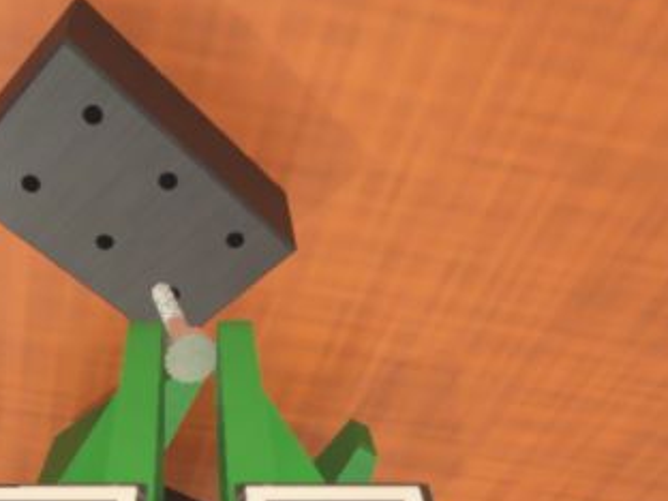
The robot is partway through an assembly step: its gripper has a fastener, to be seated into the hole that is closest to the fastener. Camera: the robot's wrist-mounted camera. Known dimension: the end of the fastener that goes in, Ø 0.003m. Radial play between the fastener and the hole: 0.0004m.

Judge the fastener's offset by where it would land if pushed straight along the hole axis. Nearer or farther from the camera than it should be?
nearer
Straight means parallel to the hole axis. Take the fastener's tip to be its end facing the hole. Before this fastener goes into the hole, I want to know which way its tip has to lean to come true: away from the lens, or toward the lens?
Toward the lens
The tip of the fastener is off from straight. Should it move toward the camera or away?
toward
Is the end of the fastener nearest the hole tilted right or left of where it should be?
left
